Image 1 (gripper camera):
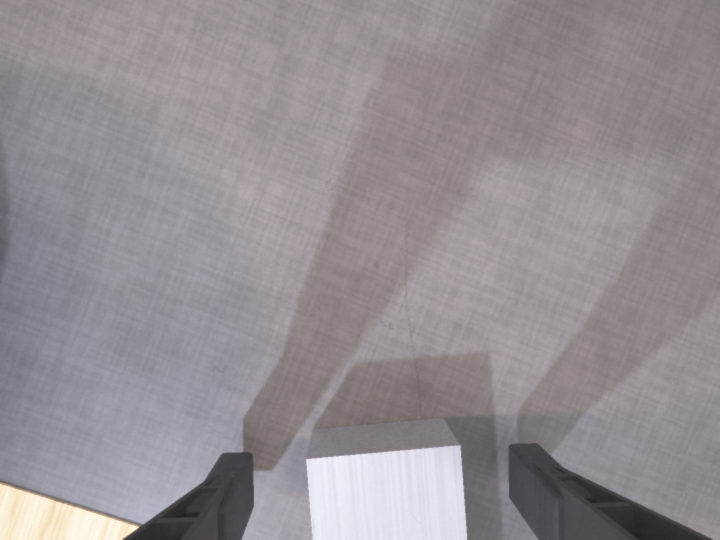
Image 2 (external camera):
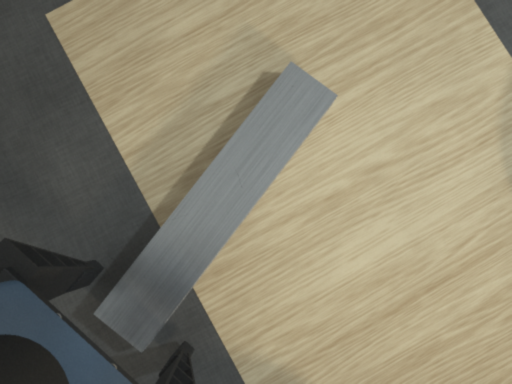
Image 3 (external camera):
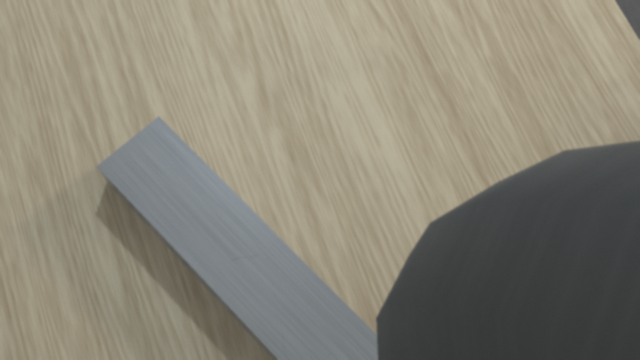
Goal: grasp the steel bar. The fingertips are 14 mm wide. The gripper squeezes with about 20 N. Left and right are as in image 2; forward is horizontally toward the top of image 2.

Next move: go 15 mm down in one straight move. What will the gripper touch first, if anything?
The table
